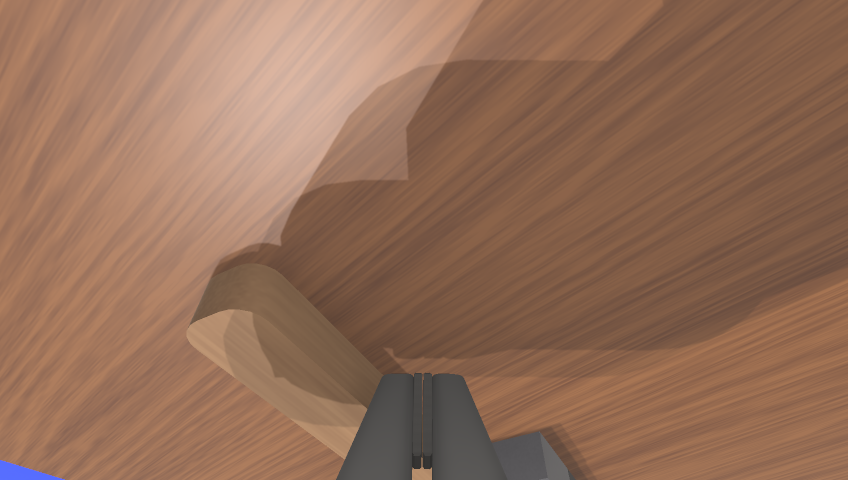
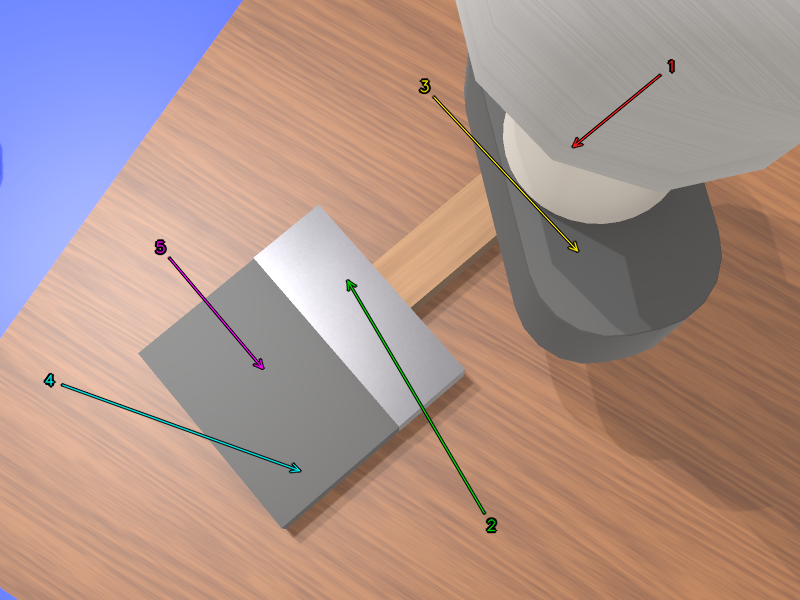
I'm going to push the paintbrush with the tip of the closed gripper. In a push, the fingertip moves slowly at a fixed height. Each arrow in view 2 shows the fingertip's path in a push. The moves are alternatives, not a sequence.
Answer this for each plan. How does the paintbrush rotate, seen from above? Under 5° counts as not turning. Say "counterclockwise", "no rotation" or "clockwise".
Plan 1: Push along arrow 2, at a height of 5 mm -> no rotation
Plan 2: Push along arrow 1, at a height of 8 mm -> no rotation
